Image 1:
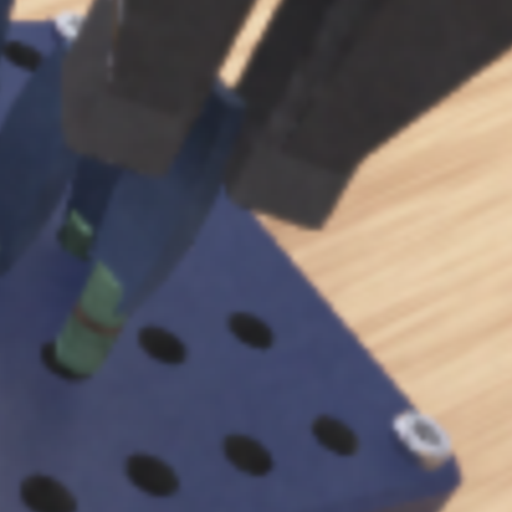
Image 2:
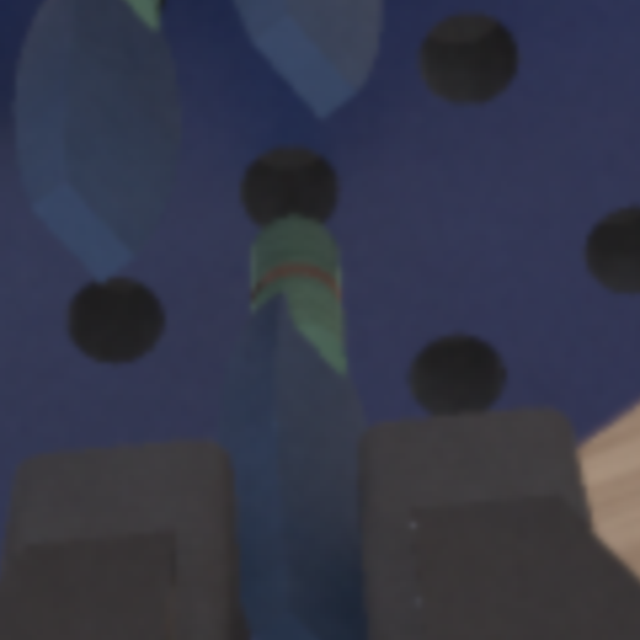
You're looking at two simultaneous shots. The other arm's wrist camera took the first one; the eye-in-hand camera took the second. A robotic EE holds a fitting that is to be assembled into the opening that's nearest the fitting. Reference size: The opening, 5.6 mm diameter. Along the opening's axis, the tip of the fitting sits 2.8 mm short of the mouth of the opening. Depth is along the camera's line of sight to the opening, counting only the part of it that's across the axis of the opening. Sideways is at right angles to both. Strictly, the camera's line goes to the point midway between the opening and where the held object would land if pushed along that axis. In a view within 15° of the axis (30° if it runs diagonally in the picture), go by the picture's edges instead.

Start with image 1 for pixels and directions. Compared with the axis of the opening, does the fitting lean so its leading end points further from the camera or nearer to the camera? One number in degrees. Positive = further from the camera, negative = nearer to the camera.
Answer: 0
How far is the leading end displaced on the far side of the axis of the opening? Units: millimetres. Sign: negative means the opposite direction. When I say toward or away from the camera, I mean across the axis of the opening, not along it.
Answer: -2
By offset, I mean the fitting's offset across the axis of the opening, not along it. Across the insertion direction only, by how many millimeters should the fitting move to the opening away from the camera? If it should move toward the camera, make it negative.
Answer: +2 mm
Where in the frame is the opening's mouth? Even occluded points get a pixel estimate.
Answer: [66, 361]
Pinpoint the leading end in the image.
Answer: [77, 356]
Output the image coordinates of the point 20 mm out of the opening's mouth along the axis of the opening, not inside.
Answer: [148, 206]
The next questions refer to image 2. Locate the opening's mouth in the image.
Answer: [290, 191]
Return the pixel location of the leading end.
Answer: [294, 254]
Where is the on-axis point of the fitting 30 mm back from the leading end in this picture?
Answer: [305, 615]
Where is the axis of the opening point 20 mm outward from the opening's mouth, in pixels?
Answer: [295, 397]
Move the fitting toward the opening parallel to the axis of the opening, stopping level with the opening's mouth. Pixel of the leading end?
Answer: [293, 228]
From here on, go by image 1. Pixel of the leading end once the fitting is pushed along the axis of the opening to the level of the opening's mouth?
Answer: [66, 376]
